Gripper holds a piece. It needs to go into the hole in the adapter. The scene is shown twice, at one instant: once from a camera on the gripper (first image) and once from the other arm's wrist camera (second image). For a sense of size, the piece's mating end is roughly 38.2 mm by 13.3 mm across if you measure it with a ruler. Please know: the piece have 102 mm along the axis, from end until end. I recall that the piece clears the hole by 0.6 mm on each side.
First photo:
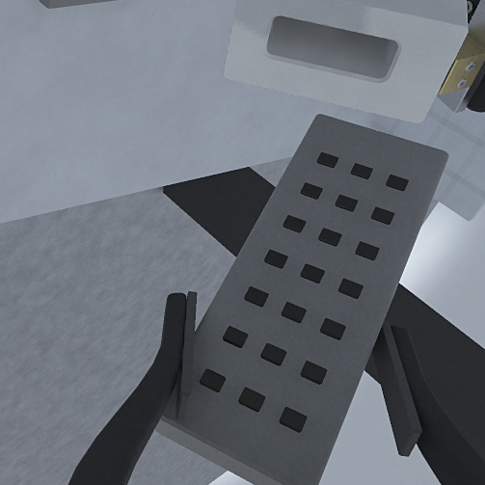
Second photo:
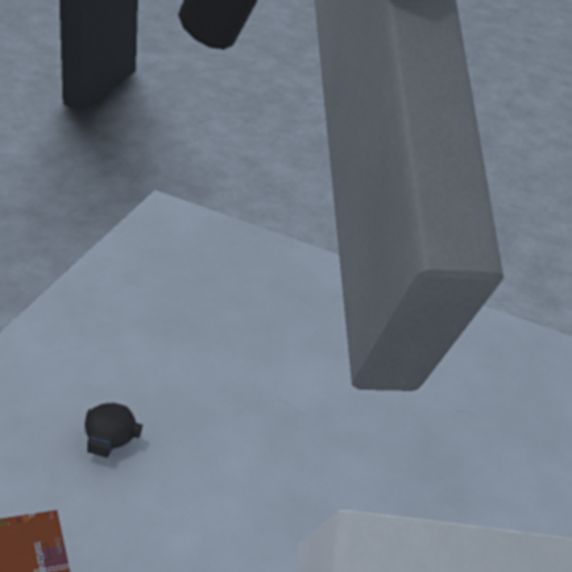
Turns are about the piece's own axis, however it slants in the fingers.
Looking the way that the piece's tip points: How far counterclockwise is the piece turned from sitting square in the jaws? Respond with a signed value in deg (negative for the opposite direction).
10
